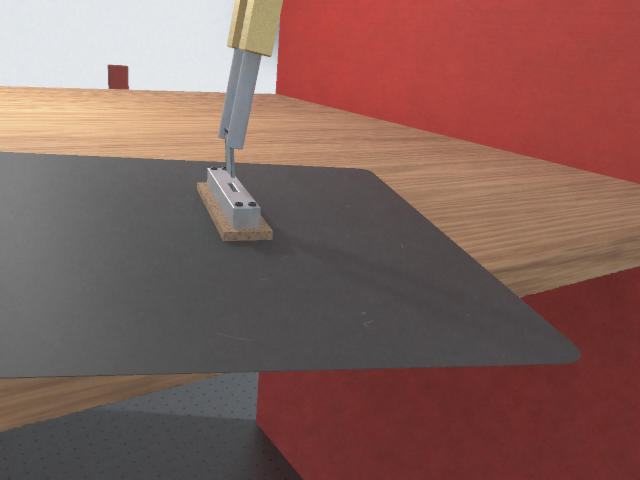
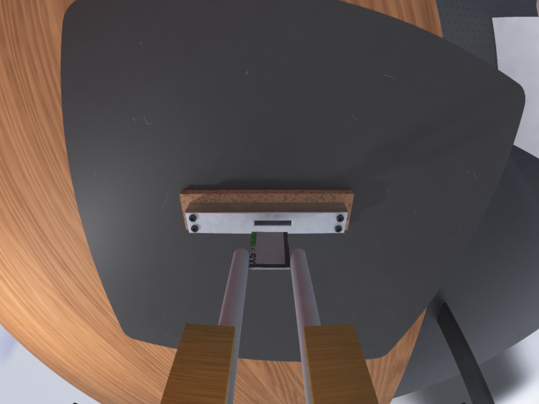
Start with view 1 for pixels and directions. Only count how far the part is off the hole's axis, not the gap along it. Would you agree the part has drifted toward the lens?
No
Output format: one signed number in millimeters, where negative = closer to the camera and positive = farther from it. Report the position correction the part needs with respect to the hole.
-2.0
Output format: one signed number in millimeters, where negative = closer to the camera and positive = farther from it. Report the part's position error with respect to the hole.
2.0
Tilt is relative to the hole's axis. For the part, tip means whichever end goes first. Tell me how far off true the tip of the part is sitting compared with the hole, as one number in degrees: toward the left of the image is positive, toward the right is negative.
-4.1°
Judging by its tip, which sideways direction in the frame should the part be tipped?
Left
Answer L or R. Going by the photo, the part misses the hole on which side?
L
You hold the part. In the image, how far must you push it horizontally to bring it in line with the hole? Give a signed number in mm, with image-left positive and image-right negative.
-2.2 mm
